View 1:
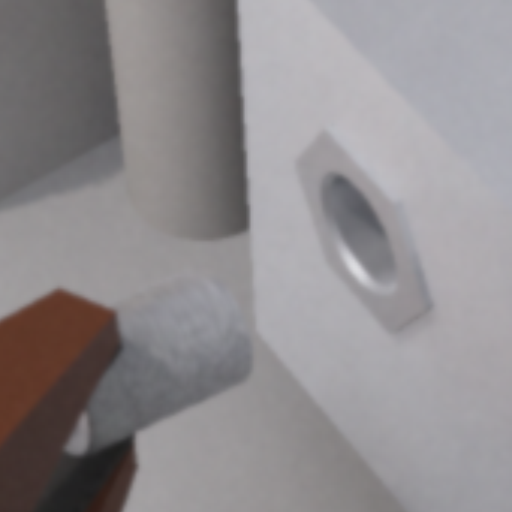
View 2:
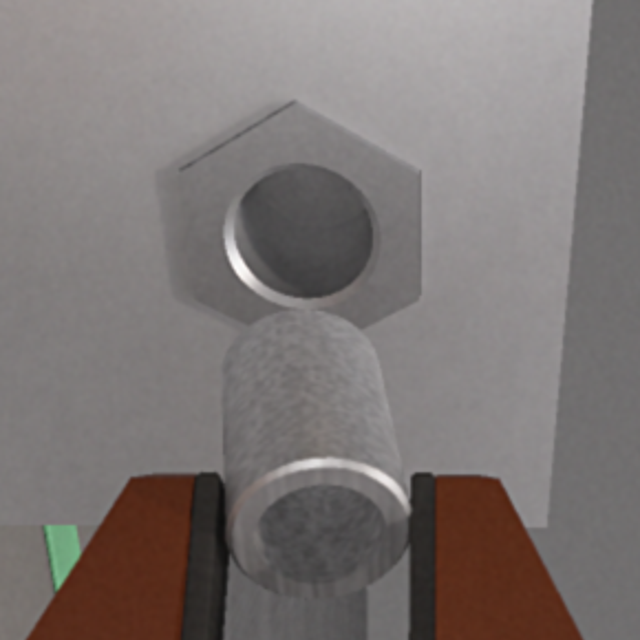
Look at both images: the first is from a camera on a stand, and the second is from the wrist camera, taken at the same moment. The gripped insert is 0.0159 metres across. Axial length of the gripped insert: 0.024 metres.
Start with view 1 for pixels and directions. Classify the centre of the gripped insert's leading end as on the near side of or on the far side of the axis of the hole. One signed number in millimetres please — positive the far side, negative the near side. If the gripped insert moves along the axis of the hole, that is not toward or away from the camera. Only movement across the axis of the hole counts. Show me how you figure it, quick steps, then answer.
View 1: leading end at (216, 325), hole at (358, 234)
View 2: leading end at (300, 378), hole at (302, 239)
Let g be the gap along the axis, d the offset away from view 1's camera, and s the offset downward in view 1
s ≈ 2.1 mm
In view 1 it looks 21.2 mm out along the axis: 0.93 g + 0.37 d = 21.2
In view 2 it looks 2.5 mm across the axis (right is positive): -0.93 d - 0.37 s = 2.5
Solving: g = 24.2 mm, d = -3.5 mm
Answer: -3.5
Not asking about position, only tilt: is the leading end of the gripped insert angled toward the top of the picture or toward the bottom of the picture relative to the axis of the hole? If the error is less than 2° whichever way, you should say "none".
Down
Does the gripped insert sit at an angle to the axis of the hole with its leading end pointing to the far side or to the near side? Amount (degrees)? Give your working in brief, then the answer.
If it were straight, the gripped insert would be seen about 73° from end-on
It's seen about 64° from end-on
Its tail end leans 73 - 64 = 9° to the near side, so its leading end points to the far side
Answer: Far side, 9°
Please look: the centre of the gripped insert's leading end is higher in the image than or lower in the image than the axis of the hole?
Lower
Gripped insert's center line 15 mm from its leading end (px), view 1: (116, 370)
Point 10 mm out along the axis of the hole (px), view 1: (294, 266)
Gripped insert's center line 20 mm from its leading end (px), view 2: (317, 507)
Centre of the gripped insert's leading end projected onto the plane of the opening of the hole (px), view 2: (318, 269)
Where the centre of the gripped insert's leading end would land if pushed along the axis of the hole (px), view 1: (374, 244)
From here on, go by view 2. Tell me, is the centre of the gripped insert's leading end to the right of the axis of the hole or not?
Yes
